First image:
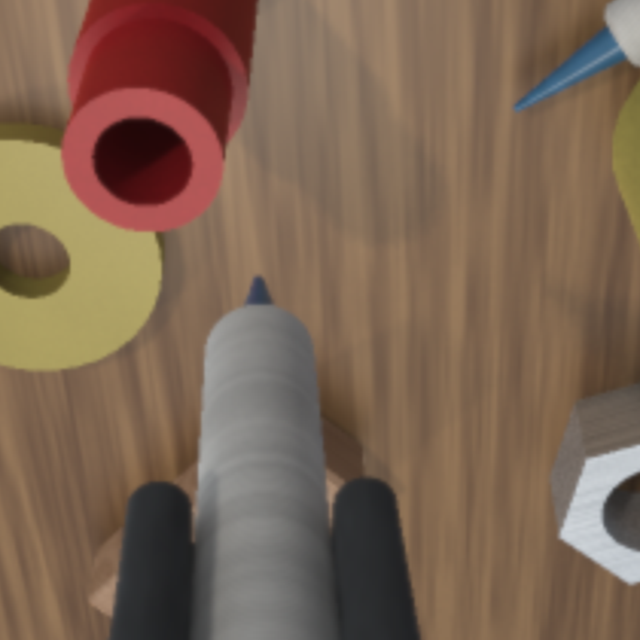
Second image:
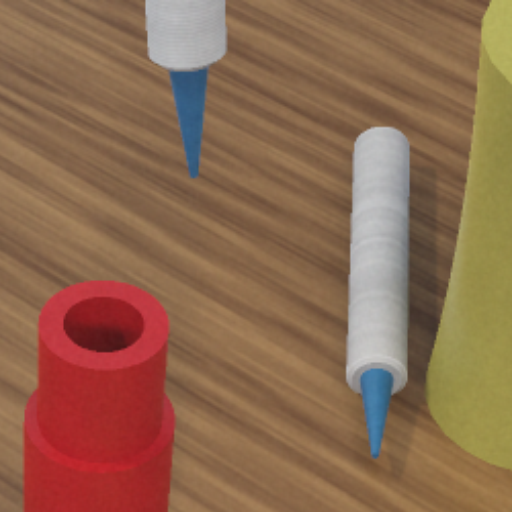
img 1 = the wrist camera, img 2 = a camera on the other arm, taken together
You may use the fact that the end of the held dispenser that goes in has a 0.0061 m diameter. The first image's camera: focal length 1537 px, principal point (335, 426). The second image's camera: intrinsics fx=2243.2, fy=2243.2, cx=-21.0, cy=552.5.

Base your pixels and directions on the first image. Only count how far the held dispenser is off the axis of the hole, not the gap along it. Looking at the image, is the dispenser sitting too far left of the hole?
No
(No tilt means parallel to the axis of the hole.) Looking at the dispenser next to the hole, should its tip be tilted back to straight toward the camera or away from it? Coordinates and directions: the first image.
Its tip should be tilted back toward the camera.
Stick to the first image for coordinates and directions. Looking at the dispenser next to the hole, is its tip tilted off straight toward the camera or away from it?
Its tip is tilted off away from the camera.
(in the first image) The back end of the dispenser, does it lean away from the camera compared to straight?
No
